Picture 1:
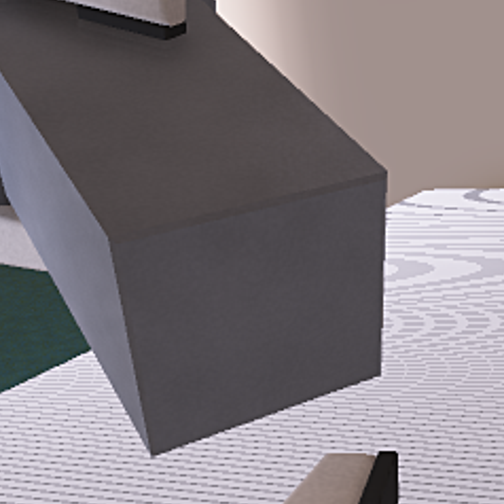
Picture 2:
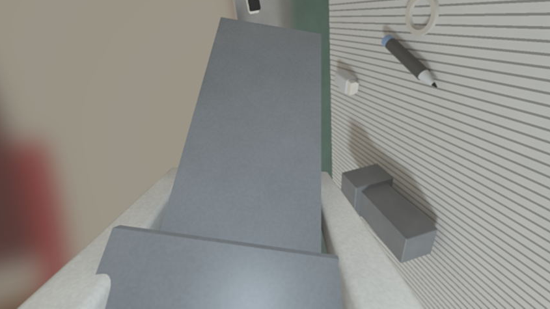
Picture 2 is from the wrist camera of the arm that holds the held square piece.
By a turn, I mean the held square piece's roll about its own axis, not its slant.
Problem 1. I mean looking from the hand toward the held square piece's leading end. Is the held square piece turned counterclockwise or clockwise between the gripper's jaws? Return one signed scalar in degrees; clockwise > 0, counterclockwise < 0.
7
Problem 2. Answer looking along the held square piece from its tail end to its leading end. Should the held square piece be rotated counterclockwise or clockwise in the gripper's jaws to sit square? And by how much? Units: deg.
Counterclockwise, 7 deg
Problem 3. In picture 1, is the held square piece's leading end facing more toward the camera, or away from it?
Toward
